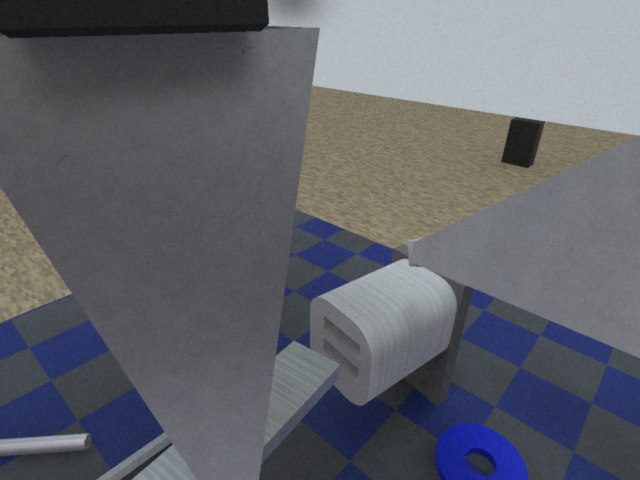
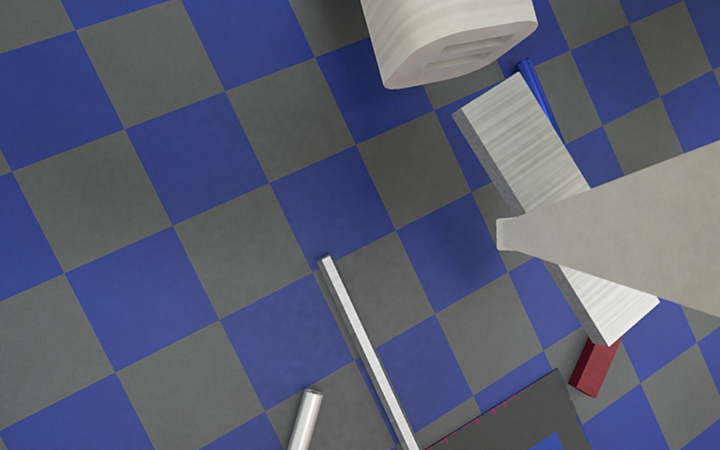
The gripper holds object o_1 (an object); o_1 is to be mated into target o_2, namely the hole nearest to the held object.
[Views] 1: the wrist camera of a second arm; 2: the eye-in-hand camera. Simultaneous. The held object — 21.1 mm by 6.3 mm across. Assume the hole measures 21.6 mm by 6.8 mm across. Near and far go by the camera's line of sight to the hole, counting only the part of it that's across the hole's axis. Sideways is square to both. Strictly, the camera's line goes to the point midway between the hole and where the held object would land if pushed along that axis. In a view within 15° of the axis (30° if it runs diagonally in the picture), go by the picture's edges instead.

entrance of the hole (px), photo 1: (341,337)
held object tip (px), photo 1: (316,358)
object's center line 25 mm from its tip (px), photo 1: (272,401)
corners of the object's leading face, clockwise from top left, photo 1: (294,340), (340,364), (339,377), (294,353)
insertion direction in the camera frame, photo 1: [0.79, -0.29, 0.54]
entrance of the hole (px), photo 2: (475,45)
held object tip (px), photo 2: (484,93)
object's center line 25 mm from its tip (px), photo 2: (532,169)
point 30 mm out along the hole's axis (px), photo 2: (505,152)
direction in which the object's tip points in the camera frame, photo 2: [-0.54, -0.84, -0.05]
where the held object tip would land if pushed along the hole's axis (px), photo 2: (473,49)
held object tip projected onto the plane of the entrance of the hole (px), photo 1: (342,344)

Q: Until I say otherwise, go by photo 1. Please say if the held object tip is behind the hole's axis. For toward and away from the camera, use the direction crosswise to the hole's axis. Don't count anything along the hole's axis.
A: yes

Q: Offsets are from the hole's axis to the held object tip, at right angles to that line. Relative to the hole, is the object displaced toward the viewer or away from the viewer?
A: Away from the viewer

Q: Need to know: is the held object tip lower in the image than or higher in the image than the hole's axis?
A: lower

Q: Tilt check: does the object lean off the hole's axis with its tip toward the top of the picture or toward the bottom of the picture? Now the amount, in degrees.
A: 12° up

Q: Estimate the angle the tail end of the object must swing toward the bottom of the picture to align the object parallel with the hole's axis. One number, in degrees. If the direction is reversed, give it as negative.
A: -12

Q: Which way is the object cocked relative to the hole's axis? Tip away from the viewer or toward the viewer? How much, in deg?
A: 13° away

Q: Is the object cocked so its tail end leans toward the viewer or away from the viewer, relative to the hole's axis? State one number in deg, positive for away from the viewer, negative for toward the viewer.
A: -13
